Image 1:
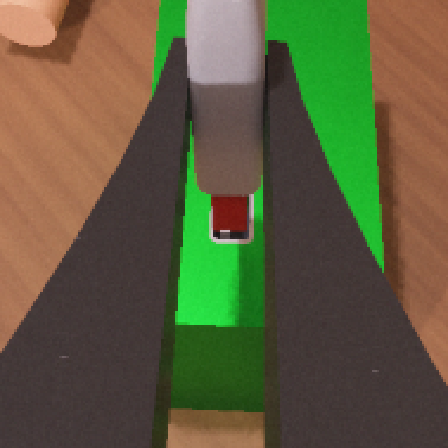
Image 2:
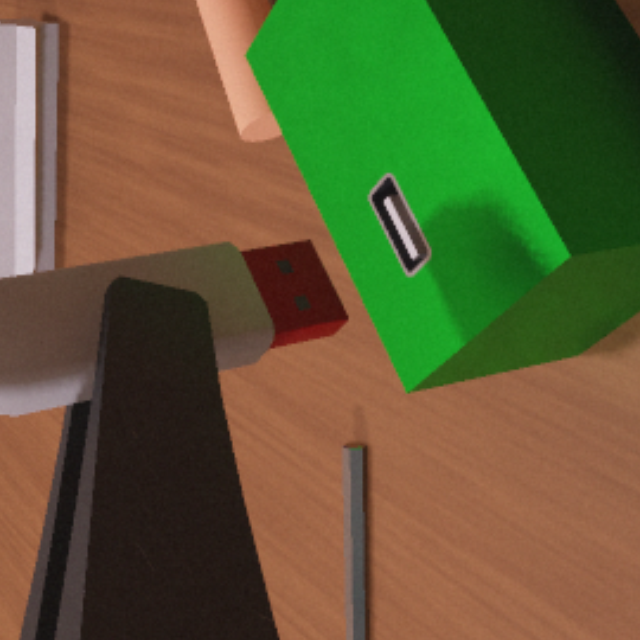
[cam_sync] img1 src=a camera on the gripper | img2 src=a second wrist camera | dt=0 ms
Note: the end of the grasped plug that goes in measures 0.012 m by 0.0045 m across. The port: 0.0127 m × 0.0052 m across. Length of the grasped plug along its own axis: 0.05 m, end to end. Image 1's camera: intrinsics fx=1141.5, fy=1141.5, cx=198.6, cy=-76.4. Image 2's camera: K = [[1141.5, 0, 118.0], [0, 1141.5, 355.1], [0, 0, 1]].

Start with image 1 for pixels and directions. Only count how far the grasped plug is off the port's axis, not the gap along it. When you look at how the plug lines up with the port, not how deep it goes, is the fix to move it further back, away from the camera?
Yes
